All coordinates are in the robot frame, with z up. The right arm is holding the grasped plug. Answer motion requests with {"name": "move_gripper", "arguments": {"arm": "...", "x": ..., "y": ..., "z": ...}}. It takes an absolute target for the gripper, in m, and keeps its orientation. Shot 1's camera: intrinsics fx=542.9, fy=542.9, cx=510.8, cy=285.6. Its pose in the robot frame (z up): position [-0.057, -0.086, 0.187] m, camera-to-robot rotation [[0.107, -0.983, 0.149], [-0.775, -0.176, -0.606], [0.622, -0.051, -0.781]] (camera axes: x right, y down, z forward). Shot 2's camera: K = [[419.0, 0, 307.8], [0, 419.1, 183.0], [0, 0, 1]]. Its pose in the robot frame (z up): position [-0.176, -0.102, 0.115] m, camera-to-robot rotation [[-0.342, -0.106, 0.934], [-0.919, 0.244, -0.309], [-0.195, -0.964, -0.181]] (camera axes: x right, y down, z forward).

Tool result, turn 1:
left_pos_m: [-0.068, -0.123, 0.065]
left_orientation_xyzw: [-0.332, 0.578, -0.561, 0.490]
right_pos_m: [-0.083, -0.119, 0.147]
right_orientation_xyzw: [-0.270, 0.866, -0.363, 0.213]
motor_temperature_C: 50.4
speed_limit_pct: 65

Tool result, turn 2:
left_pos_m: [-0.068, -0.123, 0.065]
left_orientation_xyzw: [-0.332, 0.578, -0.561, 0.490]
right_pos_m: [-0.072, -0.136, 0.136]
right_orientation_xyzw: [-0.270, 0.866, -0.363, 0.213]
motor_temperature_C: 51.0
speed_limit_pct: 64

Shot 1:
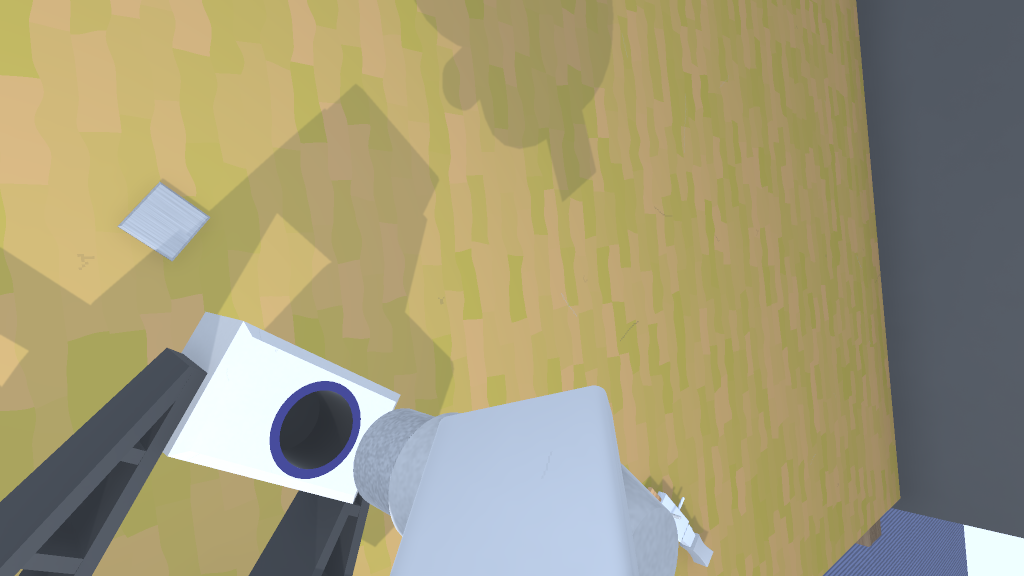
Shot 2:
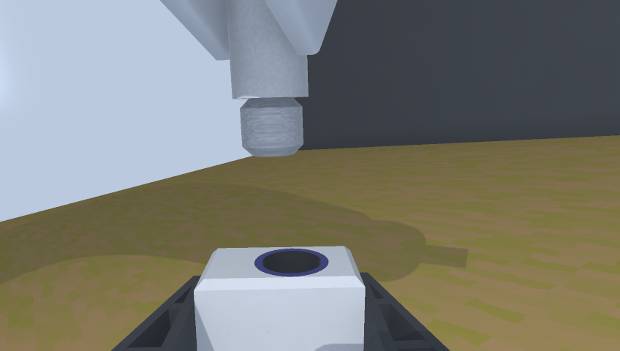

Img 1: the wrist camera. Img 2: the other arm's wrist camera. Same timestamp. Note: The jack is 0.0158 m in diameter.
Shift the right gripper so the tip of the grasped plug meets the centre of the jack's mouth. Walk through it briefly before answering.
Now at [-0.072, -0.136, 0.136]
Move by [-0.001, 0.001, -0.029]
x: -0.072 - 0.001 = -0.073
y: -0.136 + 0.001 = -0.135
z: 0.136 - 0.029 = 0.107
Final answer: {"name": "move_gripper", "arguments": {"arm": "right", "x": -0.073, "y": -0.135, "z": 0.107}}

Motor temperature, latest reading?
51.0 C

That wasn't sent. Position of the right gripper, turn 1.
[-0.083, -0.119, 0.147]
